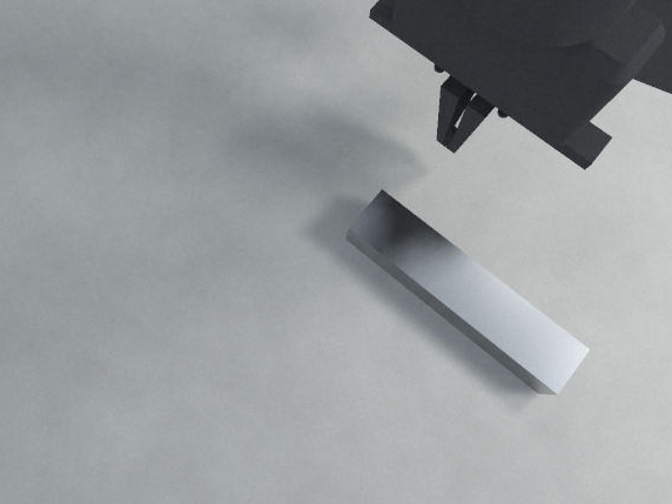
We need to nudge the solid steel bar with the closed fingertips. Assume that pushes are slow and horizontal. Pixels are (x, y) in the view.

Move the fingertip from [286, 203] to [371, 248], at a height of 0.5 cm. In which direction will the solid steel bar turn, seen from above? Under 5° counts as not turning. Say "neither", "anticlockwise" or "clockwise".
neither
